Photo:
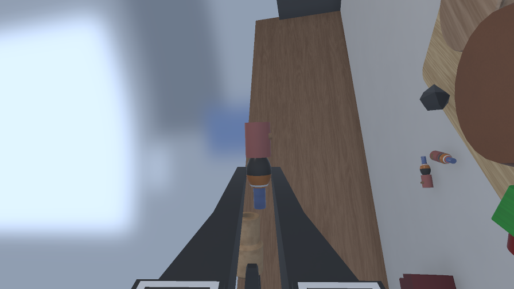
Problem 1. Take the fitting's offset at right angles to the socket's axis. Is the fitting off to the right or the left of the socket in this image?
The right
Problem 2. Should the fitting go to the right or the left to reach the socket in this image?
The left
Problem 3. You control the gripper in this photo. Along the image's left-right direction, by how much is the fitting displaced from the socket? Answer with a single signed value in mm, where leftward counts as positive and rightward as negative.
-5.5 mm
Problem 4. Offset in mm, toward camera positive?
-10.2 mm
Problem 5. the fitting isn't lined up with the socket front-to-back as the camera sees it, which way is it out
back, away from the camera
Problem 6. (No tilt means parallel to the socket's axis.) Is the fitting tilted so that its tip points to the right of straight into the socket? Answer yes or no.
yes
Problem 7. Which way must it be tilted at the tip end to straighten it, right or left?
left
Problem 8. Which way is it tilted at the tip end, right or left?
right
